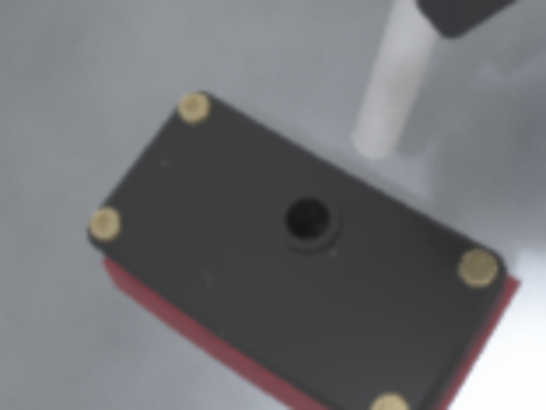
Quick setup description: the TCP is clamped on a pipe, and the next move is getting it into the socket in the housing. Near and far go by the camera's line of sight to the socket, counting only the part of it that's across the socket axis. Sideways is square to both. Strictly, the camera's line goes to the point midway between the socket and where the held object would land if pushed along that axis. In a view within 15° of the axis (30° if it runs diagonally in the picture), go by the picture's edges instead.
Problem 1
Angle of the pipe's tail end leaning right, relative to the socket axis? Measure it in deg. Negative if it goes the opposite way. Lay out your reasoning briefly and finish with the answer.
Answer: Leading end at (374, 140)
30 mm back along its center line: (411, 35)
If it were straight, that would be at (354, 62)
The difference has a component of 64.3 px right
At about 6.18 px/mm, that's 64.3 / 6.18 = 10.4 mm
Its tail end leans asin(10.4 / 30) = 20° that way, so its leading end points left
Answer: 20
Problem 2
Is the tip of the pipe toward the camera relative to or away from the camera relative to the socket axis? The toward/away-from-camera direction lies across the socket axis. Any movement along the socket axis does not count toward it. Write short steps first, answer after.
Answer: Leading end at (374, 140), socket at (307, 218)
Gap along the axis ≈ 9.4 mm
Pushed straight in, it lands at (379, 159)
Its miss has a component of 30.4 px away from the camera
Scale that way ≈ 4.65 px/mm
Offset = 30.4 / 4.65 = 6.5 mm
Answer: away
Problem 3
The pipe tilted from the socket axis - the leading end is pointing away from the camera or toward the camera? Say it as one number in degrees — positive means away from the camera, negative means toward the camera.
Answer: -5
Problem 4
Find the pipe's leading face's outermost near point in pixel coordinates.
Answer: (382, 158)
